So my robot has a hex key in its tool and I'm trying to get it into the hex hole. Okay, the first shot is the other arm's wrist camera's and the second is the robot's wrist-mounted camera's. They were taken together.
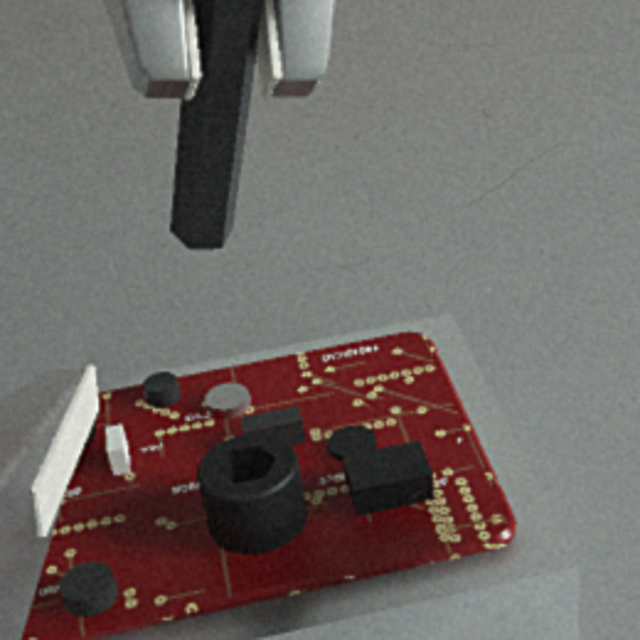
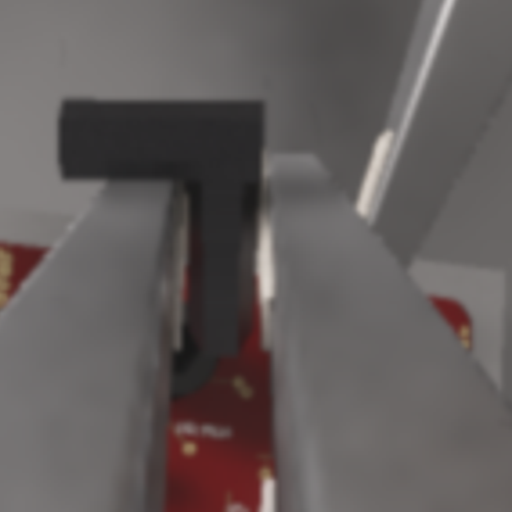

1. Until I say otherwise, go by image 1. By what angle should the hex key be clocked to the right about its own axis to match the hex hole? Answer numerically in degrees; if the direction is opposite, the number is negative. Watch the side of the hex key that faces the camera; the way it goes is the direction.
-3
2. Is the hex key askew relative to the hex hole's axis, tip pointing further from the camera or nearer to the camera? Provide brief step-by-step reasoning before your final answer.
If it were straight, the hex key would be seen about 62° from end-on
It's seen about 46° from end-on
Its rear end leans 62 - 46 = 16° nearer to the camera, so its tip points further from the camera
Final answer: Further
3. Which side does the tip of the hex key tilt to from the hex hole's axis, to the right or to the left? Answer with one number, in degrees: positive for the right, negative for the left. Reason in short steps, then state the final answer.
Tip at (201, 232)
20 mm back along its center line: (217, 89)
If it were straight, that would be at (167, 63)
The difference has a component of 42.9 px to the right
At about 9.83 px/mm, that's 42.9 / 9.83 = 4.4 mm
Its rear end leans asin(4.4 / 20) = 13° that way, so its tip points to the left
Final answer: -13
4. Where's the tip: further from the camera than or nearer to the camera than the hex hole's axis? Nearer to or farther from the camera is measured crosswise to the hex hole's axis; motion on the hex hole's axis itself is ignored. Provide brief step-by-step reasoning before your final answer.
Tip at (201, 232), hex hole at (246, 464)
Gap along the axis ≈ 32.8 mm
Pushed straight in, it lands at (245, 456)
Its miss has a component of 8.2 px further from the camera
Scale that way ≈ 4.87 px/mm
Offset = 8.2 / 4.87 = 1.7 mm
Final answer: Further
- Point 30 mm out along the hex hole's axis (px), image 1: (206, 261)
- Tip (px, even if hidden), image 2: (221, 331)
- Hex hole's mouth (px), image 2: (172, 348)
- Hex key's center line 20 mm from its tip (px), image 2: (221, 248)
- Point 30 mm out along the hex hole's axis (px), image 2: (218, 320)
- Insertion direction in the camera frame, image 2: [-0.21, 0.23, 0.95]
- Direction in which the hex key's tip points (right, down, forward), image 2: [-0.01, 0.52, 0.86]
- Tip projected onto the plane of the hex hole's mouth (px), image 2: (170, 360)
